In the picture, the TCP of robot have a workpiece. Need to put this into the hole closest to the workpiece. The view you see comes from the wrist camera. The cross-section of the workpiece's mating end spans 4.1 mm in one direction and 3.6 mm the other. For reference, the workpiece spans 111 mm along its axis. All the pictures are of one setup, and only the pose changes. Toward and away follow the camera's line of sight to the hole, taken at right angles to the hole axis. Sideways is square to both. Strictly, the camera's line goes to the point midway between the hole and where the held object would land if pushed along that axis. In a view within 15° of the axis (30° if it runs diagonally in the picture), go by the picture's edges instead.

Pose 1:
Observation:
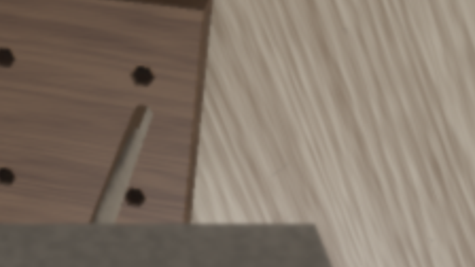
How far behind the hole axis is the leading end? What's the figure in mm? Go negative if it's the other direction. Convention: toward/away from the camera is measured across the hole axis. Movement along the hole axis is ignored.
0.6
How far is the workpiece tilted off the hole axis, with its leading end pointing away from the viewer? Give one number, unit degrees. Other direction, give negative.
-2
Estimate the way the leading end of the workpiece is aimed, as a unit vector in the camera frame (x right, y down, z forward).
[0.24, -0.48, 0.84]

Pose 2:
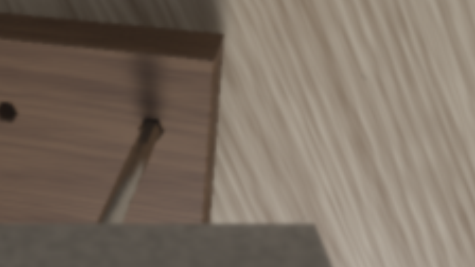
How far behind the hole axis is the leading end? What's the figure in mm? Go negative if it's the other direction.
0.0
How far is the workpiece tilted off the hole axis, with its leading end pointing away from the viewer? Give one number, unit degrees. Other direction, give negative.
0
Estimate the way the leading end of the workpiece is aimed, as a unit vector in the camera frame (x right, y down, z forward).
[0.26, -0.43, 0.86]
